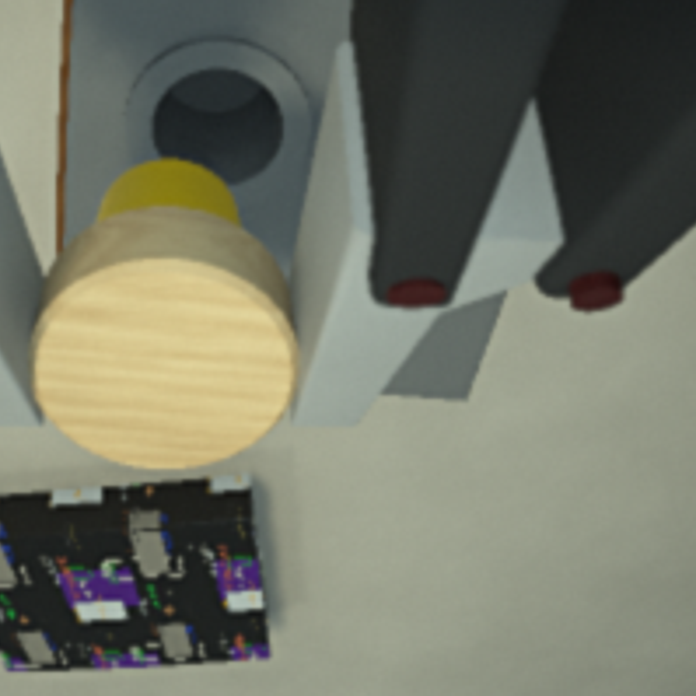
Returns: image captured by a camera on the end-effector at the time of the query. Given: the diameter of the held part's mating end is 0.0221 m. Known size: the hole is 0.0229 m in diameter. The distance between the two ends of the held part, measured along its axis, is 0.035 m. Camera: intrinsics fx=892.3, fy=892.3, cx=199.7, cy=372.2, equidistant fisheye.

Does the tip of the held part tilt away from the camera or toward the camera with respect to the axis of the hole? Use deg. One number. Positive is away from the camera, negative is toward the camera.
+0.1
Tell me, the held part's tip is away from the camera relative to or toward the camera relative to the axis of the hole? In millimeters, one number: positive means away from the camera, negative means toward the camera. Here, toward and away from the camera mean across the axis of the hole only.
+0.9
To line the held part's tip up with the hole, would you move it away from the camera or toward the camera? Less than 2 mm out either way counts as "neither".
neither
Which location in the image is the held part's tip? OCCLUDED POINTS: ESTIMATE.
(168, 221)
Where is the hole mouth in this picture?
(217, 129)
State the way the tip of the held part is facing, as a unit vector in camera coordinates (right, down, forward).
[-0.01, -0.64, 0.77]
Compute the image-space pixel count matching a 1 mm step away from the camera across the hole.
5.2
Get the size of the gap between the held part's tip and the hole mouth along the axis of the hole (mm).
30.3 mm
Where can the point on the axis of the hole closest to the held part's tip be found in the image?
(221, 216)
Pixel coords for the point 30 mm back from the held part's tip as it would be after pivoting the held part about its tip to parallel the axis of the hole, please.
(161, 351)
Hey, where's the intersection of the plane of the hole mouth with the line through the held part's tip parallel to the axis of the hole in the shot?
(173, 133)
